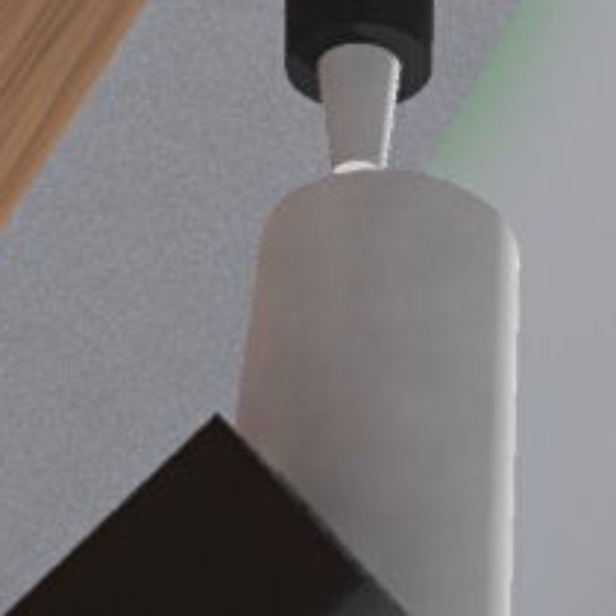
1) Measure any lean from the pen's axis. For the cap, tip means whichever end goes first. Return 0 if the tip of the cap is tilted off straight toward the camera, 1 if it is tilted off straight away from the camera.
1

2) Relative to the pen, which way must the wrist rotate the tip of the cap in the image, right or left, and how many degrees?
Left, 4 degrees

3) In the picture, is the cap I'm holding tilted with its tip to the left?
No

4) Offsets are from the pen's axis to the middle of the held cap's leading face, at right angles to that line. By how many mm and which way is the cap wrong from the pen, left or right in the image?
1.8 mm right

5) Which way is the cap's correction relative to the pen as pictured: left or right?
Left

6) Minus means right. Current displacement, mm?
-1.8 mm

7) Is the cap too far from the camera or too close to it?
Too close to the camera, by 6.1 mm.

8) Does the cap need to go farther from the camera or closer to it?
Farther from the camera, by 6.1 mm.

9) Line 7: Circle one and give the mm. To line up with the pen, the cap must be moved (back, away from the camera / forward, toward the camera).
Back, away from the camera, 6.1 mm
